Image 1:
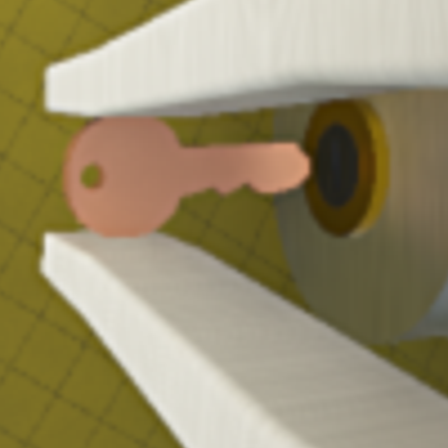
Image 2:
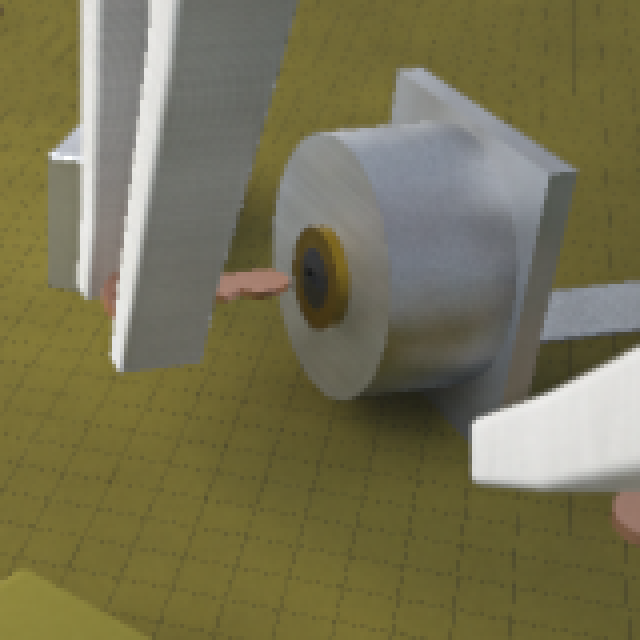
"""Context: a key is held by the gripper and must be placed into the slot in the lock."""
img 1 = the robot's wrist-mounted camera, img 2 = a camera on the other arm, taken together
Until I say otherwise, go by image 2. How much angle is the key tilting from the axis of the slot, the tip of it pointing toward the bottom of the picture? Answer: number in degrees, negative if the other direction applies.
0
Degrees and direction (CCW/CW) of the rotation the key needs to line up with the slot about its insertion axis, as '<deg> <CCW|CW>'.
10 CCW
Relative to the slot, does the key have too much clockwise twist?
Yes.
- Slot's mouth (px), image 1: (336, 165)
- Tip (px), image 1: (305, 167)
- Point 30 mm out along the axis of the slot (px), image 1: (182, 172)
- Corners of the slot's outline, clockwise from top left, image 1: (331, 141), (338, 139), (341, 190), (334, 191)
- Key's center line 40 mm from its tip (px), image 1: (86, 175)
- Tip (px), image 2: (287, 281)
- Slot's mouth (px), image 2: (314, 278)
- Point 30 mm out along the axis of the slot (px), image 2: (190, 293)
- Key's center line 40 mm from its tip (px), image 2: (119, 301)
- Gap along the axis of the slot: 0.007 m
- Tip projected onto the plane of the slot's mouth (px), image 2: (314, 278)
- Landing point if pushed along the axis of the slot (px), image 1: (336, 165)
